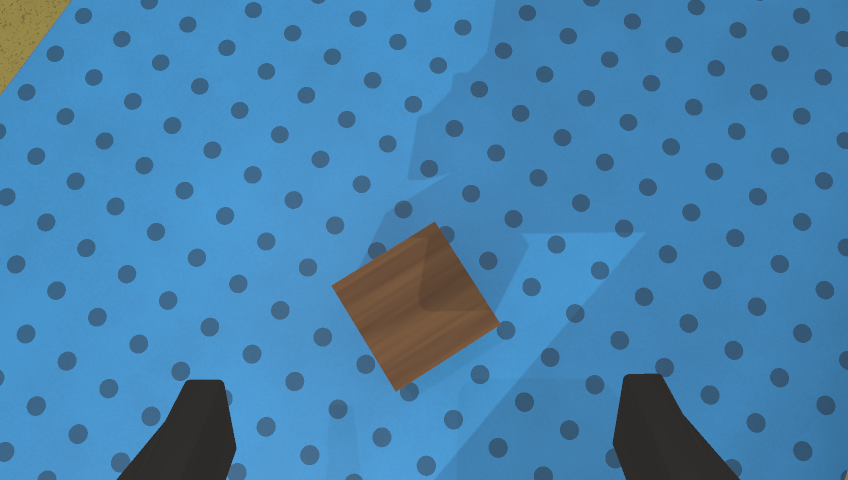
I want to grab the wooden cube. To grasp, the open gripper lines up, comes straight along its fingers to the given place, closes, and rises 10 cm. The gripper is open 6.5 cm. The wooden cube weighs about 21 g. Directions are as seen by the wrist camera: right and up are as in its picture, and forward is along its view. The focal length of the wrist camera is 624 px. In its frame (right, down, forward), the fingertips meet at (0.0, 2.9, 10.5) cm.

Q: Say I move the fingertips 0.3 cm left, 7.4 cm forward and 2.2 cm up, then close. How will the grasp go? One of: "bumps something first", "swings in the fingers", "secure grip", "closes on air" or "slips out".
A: secure grip

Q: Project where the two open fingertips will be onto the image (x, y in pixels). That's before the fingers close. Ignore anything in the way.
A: (301, 264) and (527, 261)

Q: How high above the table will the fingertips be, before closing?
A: 2.2 cm
